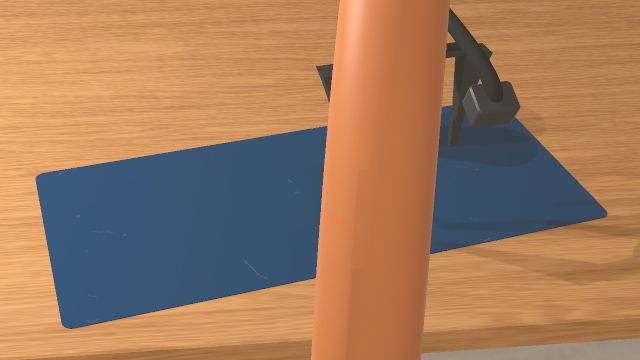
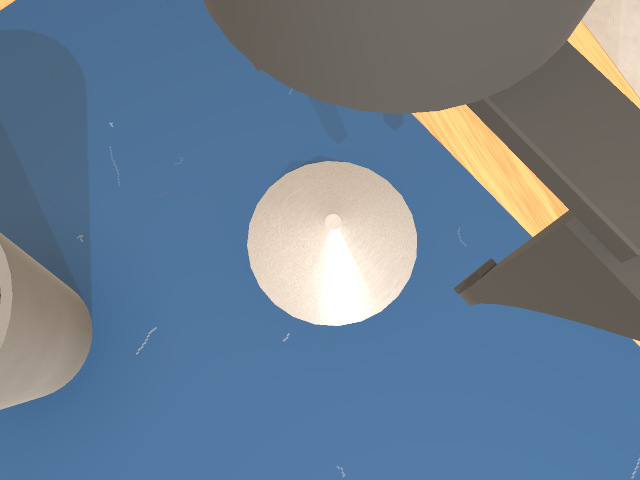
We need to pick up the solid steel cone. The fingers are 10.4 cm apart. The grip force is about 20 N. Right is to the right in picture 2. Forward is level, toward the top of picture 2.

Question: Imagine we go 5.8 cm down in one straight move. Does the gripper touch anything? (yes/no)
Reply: no
